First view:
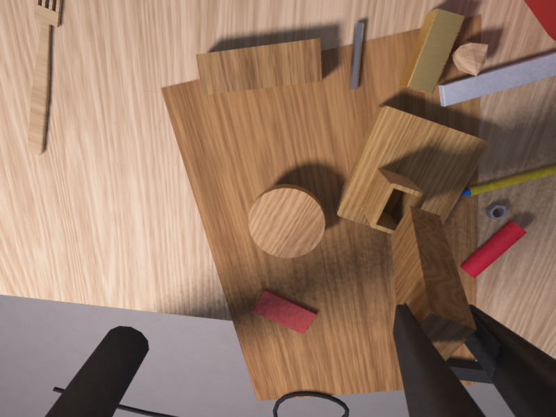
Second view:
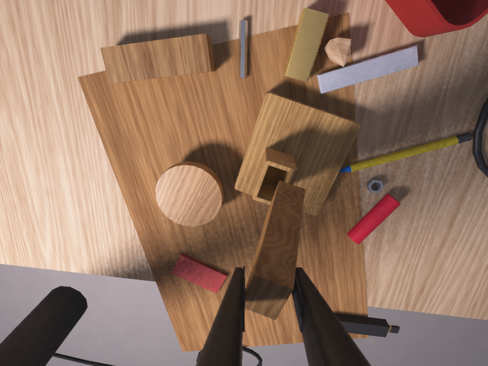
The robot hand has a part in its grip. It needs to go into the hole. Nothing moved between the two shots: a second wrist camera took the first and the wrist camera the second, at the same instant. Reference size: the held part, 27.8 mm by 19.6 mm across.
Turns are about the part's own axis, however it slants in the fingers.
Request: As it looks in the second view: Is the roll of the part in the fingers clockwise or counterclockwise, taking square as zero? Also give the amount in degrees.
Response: 15.0 deg clockwise
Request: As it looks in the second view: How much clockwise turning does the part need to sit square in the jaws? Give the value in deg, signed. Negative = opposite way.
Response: -15.0
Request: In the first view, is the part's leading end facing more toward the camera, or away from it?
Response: away
